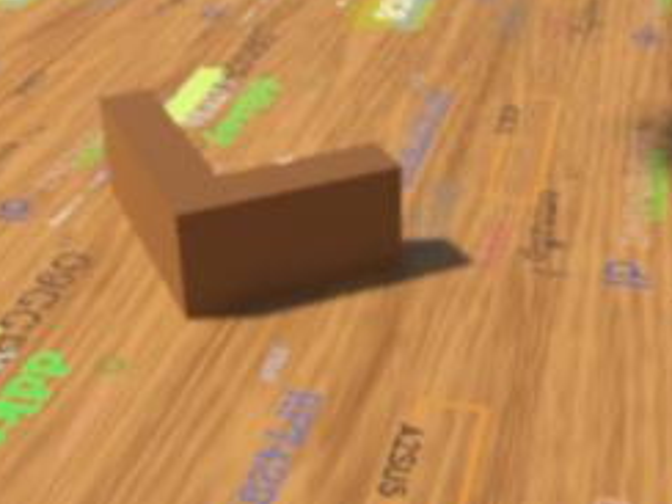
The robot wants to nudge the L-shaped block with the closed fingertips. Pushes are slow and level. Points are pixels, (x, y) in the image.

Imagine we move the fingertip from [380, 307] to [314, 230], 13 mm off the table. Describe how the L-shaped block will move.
It slides, and turns counterclockwise by about 15° (seen from above).
